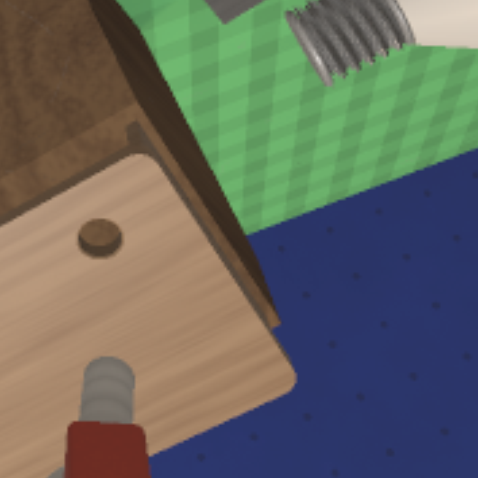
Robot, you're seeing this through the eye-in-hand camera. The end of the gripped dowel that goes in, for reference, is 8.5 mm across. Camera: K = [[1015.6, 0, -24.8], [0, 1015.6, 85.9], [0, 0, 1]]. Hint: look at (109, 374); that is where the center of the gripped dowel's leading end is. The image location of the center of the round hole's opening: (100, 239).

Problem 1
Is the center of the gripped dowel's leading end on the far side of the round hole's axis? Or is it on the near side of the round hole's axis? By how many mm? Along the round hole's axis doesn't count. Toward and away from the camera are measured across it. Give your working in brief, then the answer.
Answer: Tip at (109, 374), round hole at (100, 239)
Gap along the axis ≈ 40.1 mm
Pushed straight in, it lands at (98, 251)
Its miss has a component of 12.4 px to the far side
Scale that way ≈ 4.27 px/mm
Offset = 12.4 / 4.27 = 2.9 mm
So: Far side, 2.9 mm
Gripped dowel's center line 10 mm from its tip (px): (106, 413)
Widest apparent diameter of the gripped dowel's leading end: 42 px
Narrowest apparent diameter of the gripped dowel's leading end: 34 px
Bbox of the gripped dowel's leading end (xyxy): [88, 357, 130, 391]
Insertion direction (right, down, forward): [0.07, -0.37, 0.93]
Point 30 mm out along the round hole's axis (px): (108, 325)
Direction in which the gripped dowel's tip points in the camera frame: [0.17, -0.37, 0.91]
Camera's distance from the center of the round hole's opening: 21.1 cm
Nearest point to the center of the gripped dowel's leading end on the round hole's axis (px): (111, 360)
